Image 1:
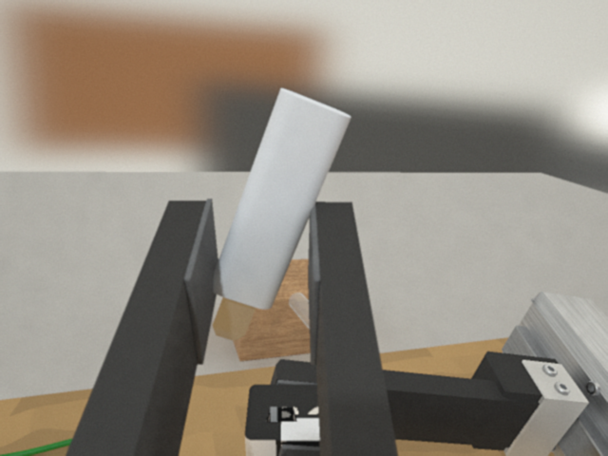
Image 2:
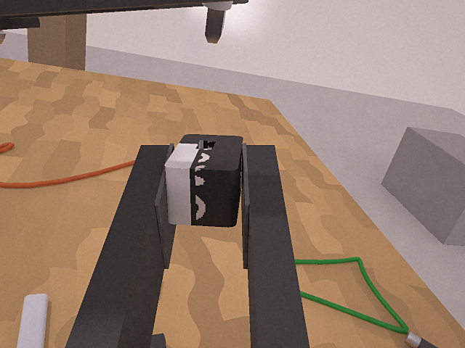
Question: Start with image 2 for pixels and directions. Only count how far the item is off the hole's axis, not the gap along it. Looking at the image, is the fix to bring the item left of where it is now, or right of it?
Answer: The fix is to bring it left.
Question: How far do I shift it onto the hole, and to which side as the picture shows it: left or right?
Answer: 2.4 mm to the left
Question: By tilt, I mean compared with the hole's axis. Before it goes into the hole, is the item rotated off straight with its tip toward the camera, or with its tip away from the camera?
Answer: It's rotated with its tip away from the camera.
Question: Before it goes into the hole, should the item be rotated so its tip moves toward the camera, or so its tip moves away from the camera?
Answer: It should be rotated so its tip moves toward the camera.
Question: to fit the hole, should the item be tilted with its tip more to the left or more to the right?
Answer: right
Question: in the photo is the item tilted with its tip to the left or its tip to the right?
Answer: left
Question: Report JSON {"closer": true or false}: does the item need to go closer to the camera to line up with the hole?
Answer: {"closer": true}
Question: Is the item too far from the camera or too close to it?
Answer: Too far from the camera, by 13.5 mm.
